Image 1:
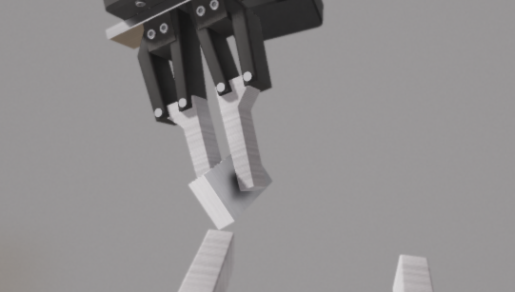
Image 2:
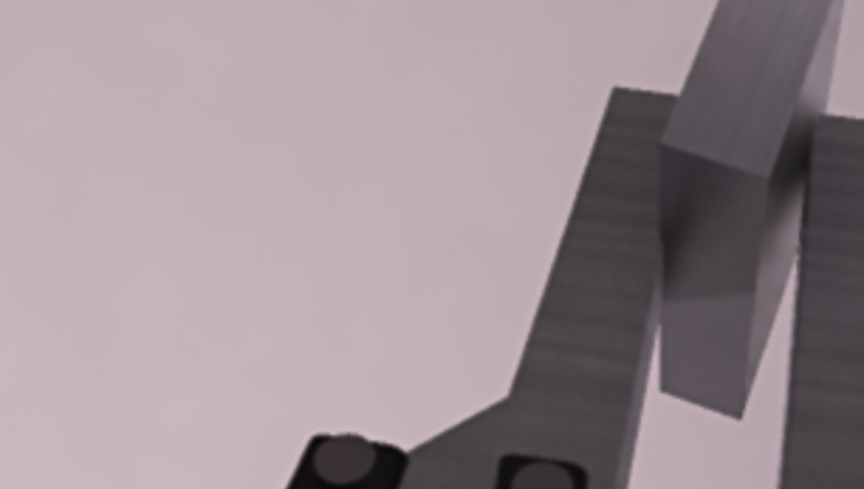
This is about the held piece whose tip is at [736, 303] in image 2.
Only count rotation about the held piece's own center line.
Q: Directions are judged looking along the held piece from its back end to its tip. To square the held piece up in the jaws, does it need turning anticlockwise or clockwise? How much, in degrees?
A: anticlockwise, 12°

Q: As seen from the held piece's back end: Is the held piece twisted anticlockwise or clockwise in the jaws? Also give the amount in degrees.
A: clockwise, 12°

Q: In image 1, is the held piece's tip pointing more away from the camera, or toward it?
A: toward

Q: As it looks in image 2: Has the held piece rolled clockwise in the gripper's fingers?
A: yes

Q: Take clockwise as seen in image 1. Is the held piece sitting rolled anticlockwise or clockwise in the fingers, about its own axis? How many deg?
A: anticlockwise, 12°
